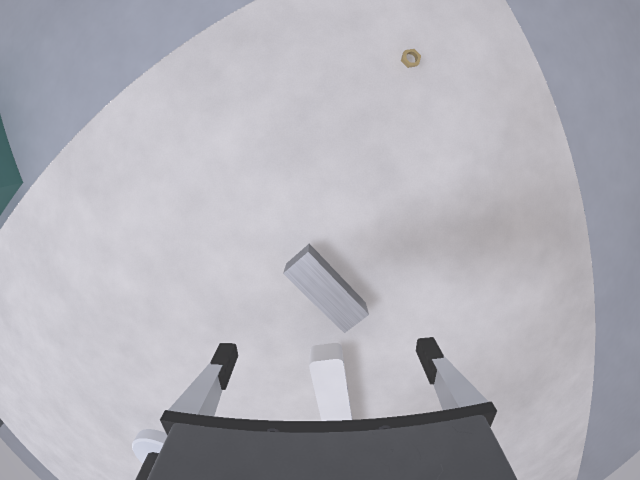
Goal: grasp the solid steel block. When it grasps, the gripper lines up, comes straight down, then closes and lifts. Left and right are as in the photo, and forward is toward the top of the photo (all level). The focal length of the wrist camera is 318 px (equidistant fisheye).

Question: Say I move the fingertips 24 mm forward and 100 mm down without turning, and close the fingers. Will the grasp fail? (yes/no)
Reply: yes
